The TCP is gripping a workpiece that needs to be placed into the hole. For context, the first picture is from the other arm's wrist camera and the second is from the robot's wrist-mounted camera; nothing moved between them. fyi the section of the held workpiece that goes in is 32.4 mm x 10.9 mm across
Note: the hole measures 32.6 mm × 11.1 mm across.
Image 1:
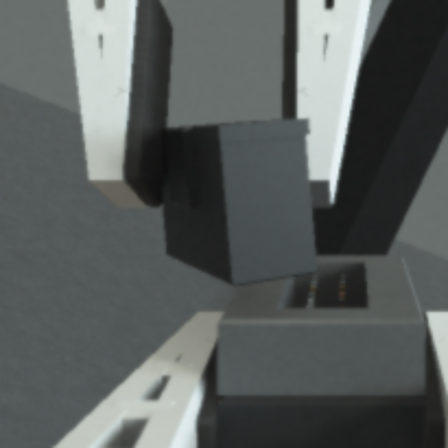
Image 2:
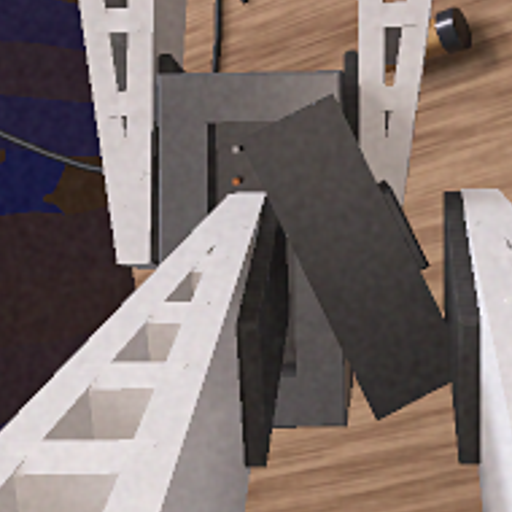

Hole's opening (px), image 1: (326, 282)
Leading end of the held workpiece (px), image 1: (234, 264)
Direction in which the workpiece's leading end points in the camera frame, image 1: [0.08, 1.00, 0.04]
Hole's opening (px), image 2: (251, 248)
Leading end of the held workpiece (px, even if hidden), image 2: (347, 233)
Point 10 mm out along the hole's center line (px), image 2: (240, 260)
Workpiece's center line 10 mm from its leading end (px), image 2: (351, 244)
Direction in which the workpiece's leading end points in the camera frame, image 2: [-0.07, 0.07, 1.00]
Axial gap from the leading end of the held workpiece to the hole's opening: 2.9 mm
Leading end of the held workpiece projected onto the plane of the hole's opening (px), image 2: (348, 230)
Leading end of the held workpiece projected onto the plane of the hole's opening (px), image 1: (234, 285)
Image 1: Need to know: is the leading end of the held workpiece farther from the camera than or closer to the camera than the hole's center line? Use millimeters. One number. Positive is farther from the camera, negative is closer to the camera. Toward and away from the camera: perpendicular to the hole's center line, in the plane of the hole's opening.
-1.1
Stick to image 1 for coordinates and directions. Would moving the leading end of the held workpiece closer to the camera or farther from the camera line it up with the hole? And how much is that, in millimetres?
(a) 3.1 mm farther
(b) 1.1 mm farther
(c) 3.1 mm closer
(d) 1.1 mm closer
b
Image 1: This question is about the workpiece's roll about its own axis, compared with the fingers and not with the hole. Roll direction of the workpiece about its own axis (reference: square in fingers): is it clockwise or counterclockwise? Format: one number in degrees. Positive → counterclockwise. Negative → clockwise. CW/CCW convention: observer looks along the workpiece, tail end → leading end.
25.2
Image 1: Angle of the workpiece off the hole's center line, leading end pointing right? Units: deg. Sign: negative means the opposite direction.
4.5
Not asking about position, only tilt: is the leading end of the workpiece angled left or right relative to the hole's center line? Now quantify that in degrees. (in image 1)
4.5° right
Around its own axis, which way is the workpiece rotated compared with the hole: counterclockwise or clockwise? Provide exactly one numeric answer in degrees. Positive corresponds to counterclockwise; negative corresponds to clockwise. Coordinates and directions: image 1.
25.2
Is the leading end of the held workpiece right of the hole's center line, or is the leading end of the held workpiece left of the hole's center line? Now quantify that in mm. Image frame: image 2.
12.5 mm right
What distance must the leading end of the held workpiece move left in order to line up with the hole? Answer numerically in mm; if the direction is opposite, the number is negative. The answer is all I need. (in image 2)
12.5
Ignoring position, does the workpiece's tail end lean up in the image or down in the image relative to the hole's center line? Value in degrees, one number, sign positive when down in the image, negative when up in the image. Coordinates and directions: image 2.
0.0
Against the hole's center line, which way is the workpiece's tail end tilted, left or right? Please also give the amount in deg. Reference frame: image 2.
4.6° right
